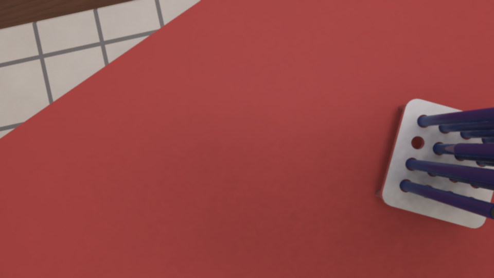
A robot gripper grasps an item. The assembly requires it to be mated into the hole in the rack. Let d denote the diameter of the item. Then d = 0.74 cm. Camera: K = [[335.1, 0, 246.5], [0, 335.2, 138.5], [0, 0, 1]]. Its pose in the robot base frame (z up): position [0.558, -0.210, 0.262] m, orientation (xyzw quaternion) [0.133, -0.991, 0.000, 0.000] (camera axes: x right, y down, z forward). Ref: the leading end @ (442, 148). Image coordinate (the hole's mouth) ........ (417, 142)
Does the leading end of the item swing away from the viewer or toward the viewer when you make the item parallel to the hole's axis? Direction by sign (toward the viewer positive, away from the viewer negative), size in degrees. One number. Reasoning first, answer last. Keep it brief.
If it were straight, the item would be seen about 30° from end-on
It's seen about 30° from end-on
Its tail end leans 30 - 30 = 0°
Final answer: 0

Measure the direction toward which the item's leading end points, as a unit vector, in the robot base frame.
[0.00, 0.00, -1.00]

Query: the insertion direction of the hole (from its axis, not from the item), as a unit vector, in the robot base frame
[0.00, 0.00, -1.00]

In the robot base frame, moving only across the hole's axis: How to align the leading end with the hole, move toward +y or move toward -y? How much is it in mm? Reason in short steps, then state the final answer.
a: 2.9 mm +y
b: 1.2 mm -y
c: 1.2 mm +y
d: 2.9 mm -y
Move toward the bottom of the picture ≈ -3.2 mm, along [-0.23, 0.97, 0.00]
Move away from the viewer ≈ -0.7 mm, along [-0.97, -0.23, 0.00]
y: -3.2 × 0.97 + -0.7 × -0.23 = -2.9 mm
Final answer: d

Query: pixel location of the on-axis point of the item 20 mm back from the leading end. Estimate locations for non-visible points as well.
(462, 149)

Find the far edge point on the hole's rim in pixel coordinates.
(424, 143)

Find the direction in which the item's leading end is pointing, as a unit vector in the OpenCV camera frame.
[0.00, 0.00, 1.00]

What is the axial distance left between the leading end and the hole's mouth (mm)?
29.6

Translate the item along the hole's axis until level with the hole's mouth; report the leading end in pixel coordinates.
(418, 147)
